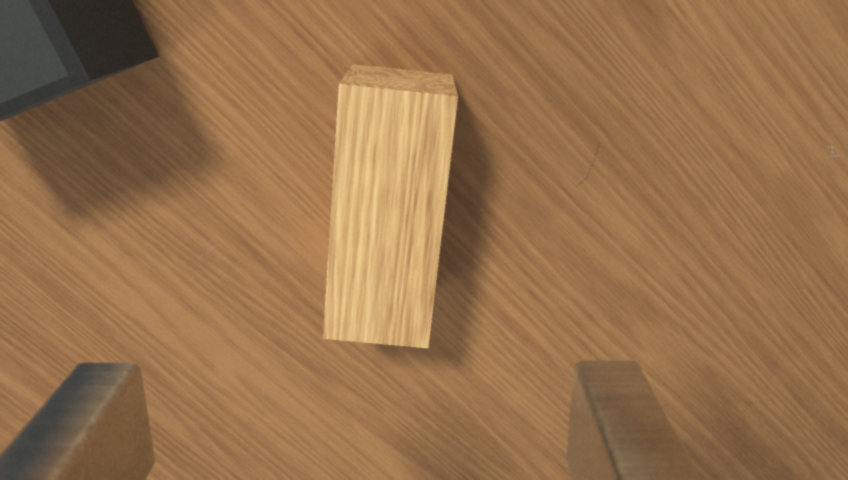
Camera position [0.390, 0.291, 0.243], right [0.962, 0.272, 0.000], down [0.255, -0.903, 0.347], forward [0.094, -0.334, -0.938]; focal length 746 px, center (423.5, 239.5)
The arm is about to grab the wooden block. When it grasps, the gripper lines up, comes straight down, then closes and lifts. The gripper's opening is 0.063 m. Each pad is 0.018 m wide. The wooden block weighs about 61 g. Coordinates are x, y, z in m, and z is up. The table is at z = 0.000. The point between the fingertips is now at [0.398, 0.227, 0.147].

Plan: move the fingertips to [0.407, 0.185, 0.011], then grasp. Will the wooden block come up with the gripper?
Yes.

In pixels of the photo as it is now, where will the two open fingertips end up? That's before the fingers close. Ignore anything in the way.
[295, 296] and [479, 295]

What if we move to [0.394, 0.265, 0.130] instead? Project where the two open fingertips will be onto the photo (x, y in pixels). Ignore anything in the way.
[196, 140] and [605, 138]

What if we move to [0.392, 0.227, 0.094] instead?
[205, 269] and [496, 267]
